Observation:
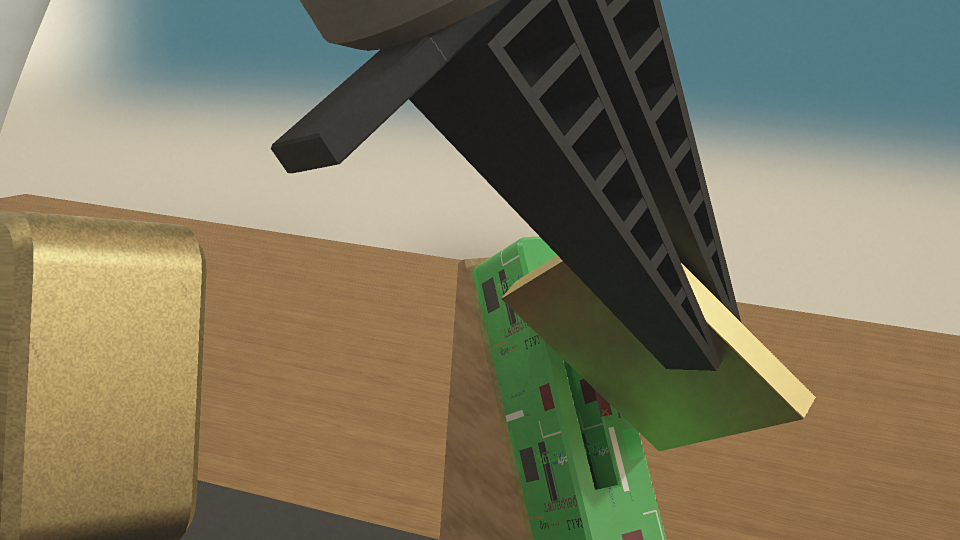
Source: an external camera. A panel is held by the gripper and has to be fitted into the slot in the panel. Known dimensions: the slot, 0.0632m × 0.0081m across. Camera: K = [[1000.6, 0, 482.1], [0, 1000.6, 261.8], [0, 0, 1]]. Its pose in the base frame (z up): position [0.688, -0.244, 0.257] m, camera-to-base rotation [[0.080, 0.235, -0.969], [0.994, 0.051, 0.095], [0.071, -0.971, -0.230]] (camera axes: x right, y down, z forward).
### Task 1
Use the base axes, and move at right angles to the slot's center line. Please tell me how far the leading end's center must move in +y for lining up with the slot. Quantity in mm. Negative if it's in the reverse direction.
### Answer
0.6
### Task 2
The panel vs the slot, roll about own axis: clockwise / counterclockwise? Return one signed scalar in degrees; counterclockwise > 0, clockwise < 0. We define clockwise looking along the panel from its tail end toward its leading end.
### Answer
38
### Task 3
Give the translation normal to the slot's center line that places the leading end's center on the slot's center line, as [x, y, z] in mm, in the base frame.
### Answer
[0.5, 0.6, -1.1]
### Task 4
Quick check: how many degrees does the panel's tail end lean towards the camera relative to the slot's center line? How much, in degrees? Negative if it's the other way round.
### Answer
6
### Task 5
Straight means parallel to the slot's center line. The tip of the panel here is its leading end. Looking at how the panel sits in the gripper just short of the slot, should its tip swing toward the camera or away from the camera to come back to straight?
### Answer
Its tip should swing 6° toward the camera.
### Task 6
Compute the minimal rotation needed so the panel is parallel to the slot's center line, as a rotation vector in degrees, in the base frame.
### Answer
[-2, -2, 5]
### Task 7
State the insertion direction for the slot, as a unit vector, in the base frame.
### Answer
[-0.76, -0.39, -0.52]
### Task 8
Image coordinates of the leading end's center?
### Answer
[587, 367]
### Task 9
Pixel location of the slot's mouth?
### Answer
[580, 375]
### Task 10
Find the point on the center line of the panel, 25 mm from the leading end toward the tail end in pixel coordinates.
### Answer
[635, 348]
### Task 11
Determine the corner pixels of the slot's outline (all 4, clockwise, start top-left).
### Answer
[543, 269], [565, 267], [619, 484], [596, 490]
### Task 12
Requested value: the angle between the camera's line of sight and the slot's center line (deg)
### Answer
38
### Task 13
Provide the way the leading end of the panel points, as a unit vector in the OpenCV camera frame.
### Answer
[-0.40, 0.29, 0.87]
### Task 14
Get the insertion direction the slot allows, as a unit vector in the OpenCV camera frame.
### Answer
[-0.49, 0.31, 0.82]
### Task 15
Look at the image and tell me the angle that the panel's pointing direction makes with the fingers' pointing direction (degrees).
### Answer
67
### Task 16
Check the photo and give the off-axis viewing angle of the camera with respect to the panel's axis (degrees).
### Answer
32
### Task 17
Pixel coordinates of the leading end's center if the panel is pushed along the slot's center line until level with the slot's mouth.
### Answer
[578, 370]
